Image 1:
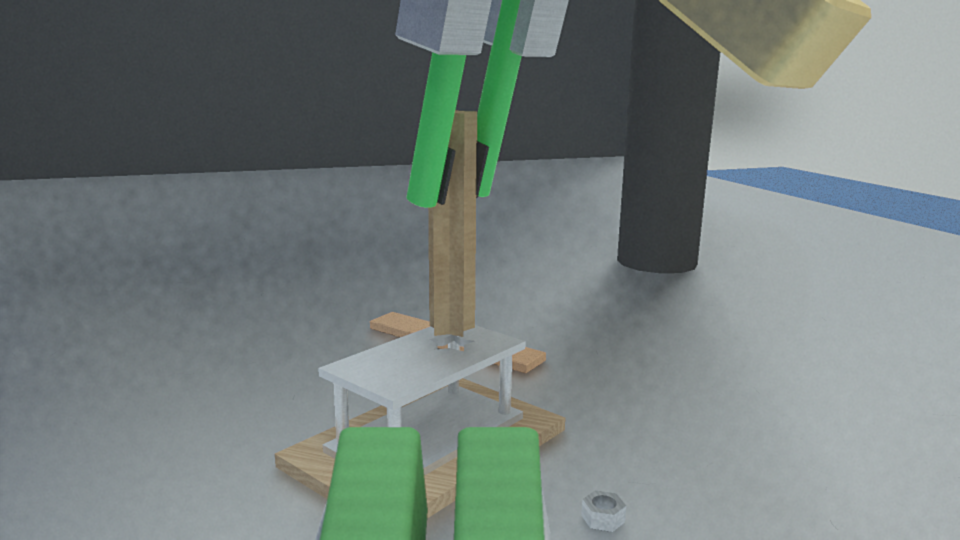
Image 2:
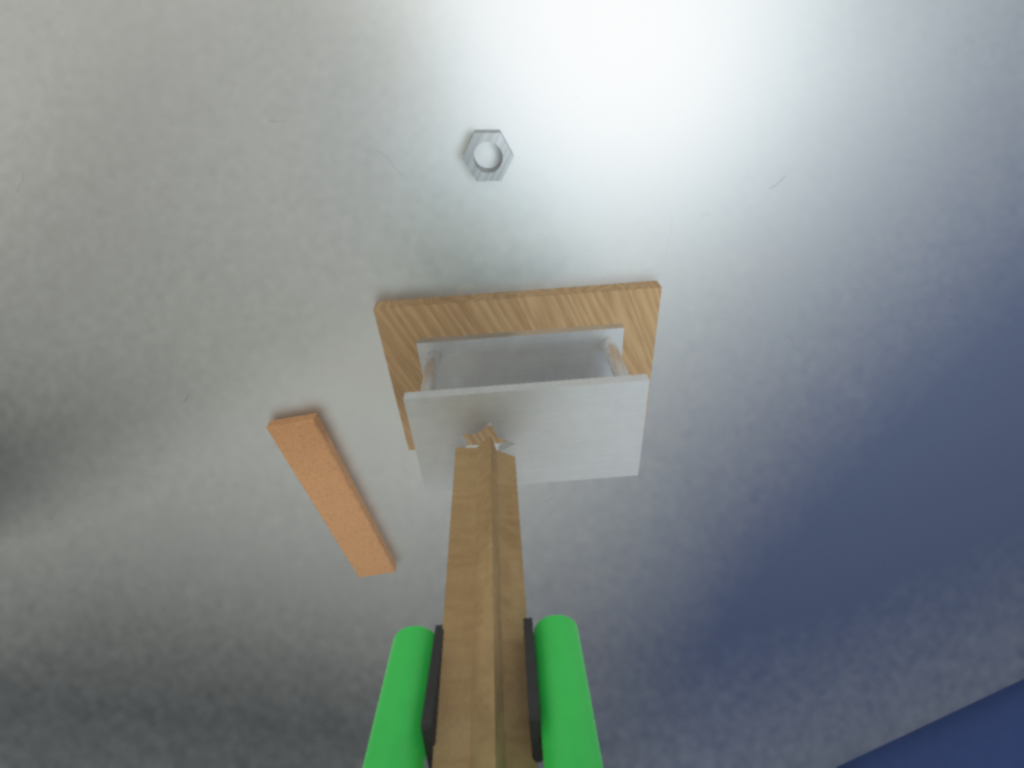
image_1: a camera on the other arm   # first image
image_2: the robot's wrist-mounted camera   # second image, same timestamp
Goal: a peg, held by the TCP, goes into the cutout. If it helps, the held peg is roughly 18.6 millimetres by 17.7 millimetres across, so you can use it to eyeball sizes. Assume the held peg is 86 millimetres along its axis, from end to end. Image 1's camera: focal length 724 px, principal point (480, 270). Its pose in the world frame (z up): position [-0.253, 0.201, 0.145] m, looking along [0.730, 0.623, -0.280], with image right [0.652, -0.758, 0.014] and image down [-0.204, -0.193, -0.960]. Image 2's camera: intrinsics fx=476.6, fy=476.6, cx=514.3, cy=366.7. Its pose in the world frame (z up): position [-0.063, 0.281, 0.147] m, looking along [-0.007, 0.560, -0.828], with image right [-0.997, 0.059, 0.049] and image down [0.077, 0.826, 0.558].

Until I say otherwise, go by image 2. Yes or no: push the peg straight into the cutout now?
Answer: Yes. It's lined up and straight, so guide it straight in.
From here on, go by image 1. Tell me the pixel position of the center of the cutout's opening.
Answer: (451, 342)
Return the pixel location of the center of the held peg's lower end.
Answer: (451, 329)
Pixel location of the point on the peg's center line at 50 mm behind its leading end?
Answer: (451, 206)
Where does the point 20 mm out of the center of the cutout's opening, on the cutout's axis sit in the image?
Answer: (451, 295)
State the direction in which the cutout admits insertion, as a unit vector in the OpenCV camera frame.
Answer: [-0.01, 0.96, 0.28]
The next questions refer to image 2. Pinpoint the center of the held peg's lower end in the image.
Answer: (483, 458)
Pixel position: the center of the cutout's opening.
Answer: (483, 446)
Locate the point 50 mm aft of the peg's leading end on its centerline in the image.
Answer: (482, 620)
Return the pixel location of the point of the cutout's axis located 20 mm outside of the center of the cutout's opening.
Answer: (483, 494)
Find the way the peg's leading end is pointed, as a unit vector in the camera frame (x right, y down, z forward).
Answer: [-0.05, -0.56, 0.83]
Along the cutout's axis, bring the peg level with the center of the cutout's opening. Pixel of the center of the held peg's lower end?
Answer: (483, 445)
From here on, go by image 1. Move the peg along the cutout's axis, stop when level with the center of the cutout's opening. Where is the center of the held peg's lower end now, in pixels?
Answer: (451, 342)
